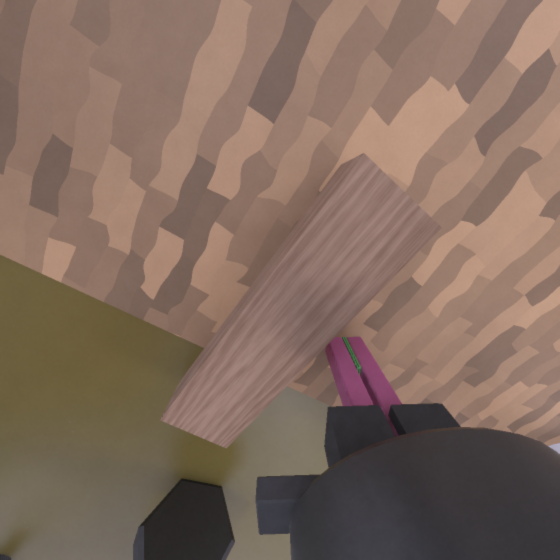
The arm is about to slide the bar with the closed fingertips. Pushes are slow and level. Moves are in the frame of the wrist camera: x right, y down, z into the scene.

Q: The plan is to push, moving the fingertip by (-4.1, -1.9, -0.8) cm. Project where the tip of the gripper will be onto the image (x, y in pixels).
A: (275, 316)

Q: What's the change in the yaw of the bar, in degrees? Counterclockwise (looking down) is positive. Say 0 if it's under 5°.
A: 0
